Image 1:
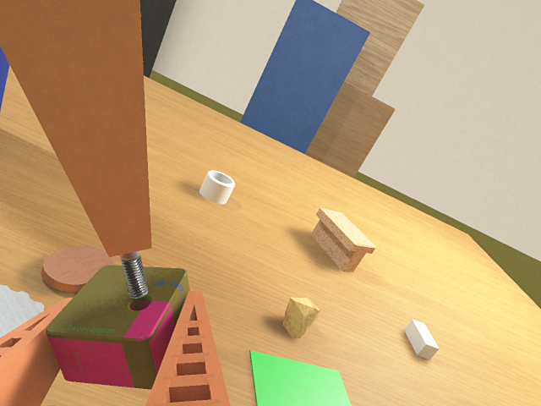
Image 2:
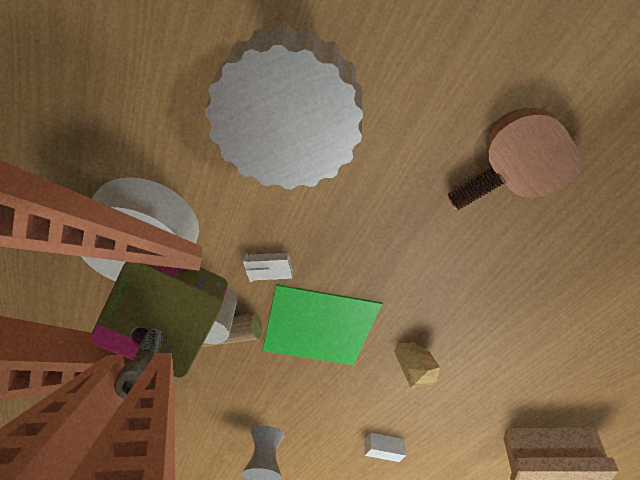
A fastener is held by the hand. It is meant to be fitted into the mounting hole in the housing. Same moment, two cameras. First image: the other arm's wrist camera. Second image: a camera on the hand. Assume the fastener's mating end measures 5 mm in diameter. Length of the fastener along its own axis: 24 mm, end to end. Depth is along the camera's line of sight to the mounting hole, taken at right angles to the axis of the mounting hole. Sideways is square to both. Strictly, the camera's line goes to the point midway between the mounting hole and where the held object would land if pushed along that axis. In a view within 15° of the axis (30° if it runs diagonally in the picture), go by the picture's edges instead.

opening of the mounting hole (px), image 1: (139, 302)
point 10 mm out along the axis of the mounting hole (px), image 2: (129, 355)
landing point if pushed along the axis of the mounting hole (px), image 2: (155, 336)
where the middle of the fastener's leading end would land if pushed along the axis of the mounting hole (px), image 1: (138, 294)
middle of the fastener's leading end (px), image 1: (138, 293)
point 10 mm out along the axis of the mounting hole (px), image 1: (131, 270)
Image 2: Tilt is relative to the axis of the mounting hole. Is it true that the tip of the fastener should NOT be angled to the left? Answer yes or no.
yes
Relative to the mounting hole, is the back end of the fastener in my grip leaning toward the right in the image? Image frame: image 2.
Yes
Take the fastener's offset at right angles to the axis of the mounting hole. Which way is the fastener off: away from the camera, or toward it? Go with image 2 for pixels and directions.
toward
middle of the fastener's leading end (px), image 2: (155, 336)
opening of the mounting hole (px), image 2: (141, 336)
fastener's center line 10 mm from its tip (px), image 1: (131, 261)
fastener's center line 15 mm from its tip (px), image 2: (141, 365)
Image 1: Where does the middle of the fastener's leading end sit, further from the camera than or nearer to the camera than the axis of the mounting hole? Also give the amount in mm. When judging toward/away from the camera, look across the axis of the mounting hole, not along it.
4 mm further
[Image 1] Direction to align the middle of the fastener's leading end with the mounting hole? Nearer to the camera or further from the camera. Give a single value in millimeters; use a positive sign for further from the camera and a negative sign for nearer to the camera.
-4
